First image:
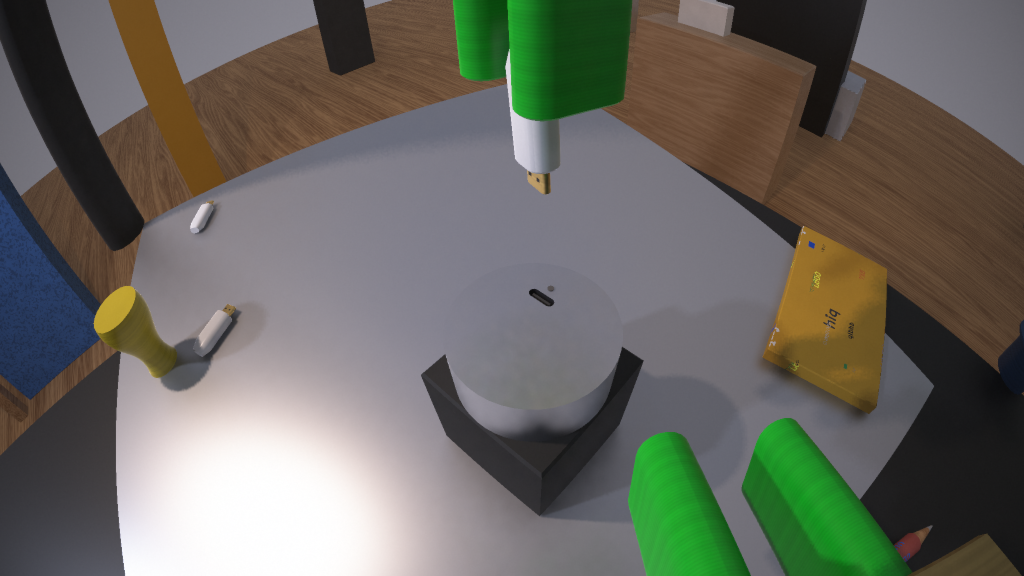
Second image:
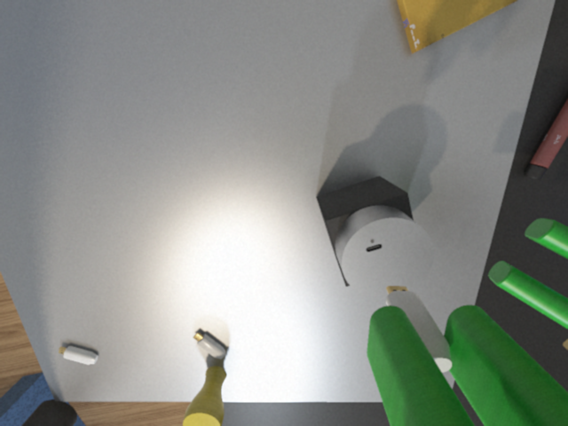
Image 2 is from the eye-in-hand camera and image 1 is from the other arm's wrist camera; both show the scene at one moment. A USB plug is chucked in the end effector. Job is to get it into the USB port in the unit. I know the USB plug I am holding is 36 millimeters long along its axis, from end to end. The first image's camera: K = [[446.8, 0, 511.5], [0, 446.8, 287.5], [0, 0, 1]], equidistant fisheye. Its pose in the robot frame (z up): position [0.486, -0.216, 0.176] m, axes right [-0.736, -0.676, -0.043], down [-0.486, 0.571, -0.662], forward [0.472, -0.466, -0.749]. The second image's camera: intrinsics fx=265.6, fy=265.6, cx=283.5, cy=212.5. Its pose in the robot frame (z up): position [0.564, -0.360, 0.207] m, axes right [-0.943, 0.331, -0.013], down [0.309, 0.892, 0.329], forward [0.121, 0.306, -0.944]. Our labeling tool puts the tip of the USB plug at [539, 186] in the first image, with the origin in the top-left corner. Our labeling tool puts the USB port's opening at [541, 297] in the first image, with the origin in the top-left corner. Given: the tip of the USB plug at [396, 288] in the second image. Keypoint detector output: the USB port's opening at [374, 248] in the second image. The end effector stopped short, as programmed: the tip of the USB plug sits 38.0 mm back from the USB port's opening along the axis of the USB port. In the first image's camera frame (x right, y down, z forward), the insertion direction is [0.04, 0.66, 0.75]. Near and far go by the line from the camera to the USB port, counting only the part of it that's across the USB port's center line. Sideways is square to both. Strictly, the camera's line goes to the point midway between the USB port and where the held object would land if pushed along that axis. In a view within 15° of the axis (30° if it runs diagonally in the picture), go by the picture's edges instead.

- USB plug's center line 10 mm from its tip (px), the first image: [536, 150]
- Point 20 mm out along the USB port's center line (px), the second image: [386, 267]
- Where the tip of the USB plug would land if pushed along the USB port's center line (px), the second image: [369, 246]
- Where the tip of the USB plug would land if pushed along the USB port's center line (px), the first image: [539, 290]
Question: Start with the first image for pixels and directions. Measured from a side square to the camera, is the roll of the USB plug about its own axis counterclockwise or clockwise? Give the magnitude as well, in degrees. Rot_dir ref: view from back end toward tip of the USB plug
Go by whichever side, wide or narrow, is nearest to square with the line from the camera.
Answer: 30° counterclockwise
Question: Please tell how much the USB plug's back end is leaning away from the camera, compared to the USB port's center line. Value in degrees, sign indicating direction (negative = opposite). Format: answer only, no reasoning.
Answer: 2
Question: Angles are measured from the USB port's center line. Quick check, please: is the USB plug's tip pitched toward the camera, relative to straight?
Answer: Yes
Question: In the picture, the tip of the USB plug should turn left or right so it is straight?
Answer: left
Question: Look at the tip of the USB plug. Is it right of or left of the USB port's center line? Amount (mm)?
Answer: 0.6 mm left
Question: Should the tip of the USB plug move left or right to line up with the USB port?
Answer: Right
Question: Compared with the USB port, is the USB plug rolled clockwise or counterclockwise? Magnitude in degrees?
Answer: 18° clockwise
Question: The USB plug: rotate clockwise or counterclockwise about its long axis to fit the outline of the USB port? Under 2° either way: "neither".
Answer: Counterclockwise
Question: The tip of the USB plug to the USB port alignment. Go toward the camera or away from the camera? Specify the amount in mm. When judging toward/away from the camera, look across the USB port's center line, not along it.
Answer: 2.6 mm toward
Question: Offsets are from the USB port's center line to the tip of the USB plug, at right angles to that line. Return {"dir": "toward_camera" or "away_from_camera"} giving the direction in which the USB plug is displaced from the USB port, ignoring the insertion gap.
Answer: {"dir": "away_from_camera"}
